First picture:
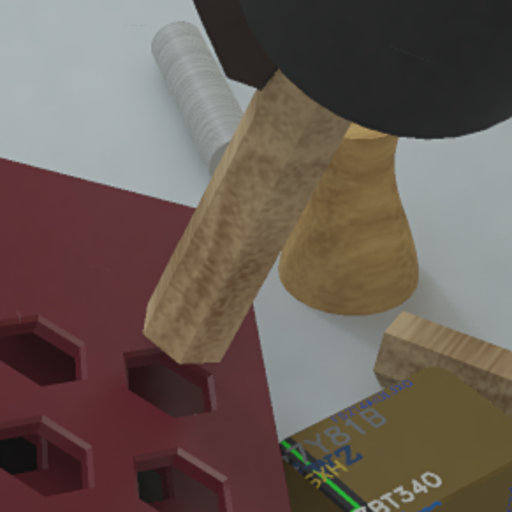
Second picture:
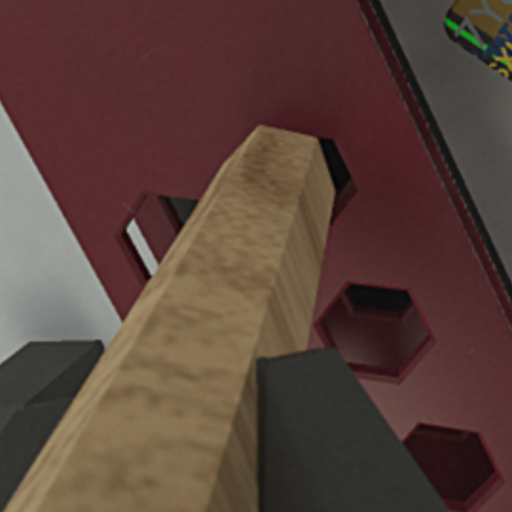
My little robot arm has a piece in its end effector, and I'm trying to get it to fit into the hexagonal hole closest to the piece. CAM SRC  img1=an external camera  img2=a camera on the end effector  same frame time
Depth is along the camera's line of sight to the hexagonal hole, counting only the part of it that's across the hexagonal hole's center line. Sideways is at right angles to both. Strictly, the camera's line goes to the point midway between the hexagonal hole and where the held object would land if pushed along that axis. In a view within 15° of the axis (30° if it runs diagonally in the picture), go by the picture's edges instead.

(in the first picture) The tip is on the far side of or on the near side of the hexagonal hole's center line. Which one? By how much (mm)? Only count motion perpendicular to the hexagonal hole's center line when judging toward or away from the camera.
Far side, 4.7 mm

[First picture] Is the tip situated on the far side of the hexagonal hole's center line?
Yes

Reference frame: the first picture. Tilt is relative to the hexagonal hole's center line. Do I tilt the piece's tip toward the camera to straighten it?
Yes.

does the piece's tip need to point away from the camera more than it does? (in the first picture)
no

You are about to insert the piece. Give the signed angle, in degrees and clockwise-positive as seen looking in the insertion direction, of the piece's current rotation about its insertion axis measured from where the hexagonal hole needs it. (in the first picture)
+9°

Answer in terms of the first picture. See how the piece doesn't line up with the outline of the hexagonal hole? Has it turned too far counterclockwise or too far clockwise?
clockwise

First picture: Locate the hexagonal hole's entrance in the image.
(170, 381)

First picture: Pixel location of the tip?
(183, 332)

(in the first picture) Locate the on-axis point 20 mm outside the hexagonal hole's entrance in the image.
(200, 316)

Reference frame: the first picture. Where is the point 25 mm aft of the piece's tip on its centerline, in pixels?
(224, 255)

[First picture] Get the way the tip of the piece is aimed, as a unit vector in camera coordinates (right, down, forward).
[-0.31, 0.75, 0.58]

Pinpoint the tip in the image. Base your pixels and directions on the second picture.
(278, 178)

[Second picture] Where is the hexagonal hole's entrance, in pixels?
(300, 185)

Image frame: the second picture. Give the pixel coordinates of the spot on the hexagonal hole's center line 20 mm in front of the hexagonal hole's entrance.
(283, 217)

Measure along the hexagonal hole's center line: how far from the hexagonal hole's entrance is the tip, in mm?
10.7 mm

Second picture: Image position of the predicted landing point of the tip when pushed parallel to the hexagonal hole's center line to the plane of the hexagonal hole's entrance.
(287, 164)

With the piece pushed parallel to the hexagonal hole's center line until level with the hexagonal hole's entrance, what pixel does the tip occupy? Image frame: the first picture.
(167, 366)

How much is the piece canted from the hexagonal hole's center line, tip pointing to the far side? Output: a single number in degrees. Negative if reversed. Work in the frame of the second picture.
-2

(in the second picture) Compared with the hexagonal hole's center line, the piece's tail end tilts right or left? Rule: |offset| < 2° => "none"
Right

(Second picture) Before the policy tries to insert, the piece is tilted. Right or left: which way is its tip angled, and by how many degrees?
Left, 4 degrees
